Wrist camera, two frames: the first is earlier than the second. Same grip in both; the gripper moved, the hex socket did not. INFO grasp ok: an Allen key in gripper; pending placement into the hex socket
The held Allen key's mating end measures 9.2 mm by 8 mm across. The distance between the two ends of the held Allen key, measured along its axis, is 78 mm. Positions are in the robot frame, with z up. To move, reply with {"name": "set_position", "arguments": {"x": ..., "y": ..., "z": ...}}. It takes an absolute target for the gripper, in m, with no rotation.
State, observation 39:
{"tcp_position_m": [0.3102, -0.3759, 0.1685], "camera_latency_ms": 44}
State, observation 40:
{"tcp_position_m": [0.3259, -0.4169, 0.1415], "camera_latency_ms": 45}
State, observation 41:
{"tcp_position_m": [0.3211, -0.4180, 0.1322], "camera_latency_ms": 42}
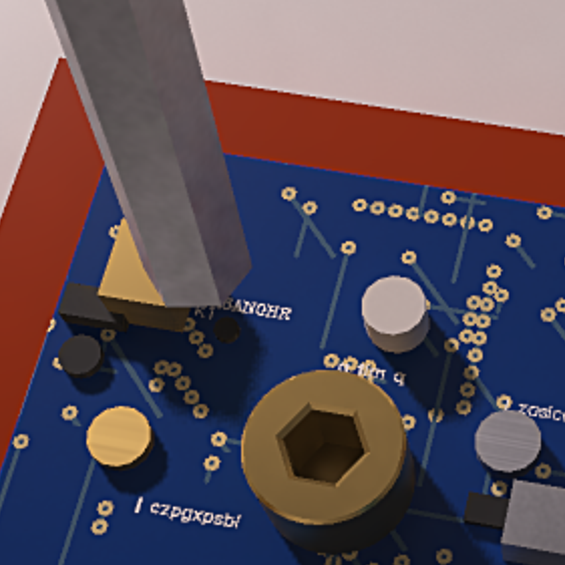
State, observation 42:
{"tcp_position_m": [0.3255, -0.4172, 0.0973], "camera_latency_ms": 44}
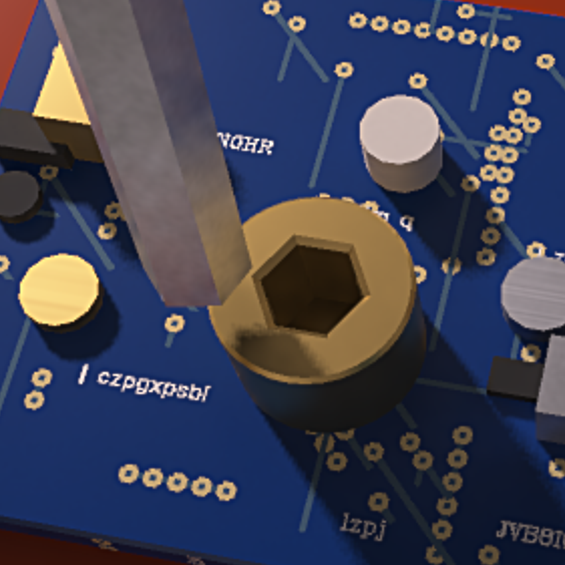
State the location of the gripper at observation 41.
[0.3211, -0.4180, 0.1322]

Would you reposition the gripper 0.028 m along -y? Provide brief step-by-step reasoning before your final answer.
Now at [0.3255, -0.4172, 0.0973]
Move by [0.0000, -0.0280, 0.0000]
x: 0.3255 + 0.0000 = 0.3255
y: -0.4172 - 0.0280 = -0.4452
z: 0.0973 + 0.0000 = 0.0973
Answer: {"name": "set_position", "arguments": {"x": 0.3255, "y": -0.4452, "z": 0.0973}}

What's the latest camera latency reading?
44 ms
